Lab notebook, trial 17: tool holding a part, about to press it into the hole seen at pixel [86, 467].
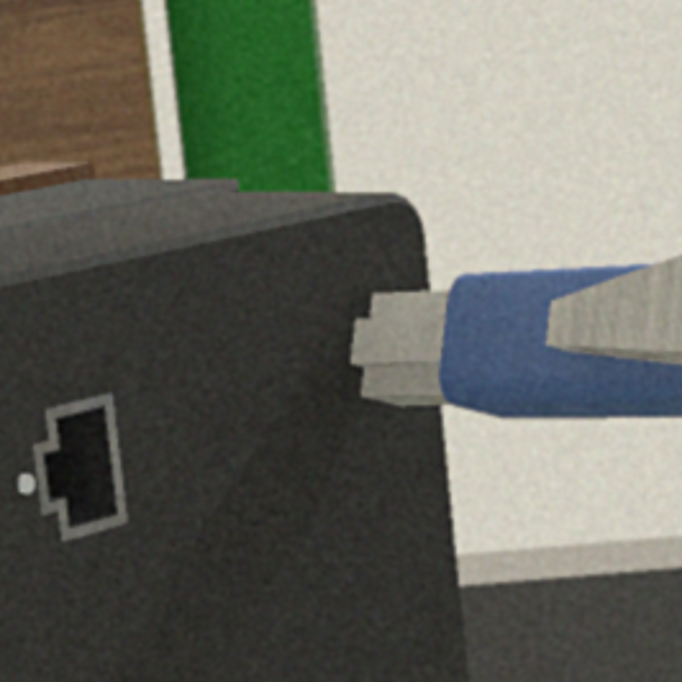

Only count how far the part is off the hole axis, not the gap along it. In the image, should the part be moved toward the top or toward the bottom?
Bottom
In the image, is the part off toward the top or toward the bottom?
Top
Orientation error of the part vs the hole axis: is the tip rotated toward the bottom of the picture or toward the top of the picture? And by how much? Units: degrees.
down, 4 deg
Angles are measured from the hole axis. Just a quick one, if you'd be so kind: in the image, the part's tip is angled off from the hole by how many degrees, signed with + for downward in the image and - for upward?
+4°
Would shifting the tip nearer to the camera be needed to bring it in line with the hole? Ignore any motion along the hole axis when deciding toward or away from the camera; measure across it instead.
yes
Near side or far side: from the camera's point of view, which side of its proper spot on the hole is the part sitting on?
Far side
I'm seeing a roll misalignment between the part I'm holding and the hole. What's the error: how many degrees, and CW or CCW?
21° CW
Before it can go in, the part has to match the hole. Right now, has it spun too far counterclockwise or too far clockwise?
clockwise
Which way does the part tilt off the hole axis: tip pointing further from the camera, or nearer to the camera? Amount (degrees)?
0 deg
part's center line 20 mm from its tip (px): (517, 346)
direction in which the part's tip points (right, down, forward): [-0.70, -0.03, 0.71]
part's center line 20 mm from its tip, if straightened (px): (515, 357)
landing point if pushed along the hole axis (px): (369, 349)
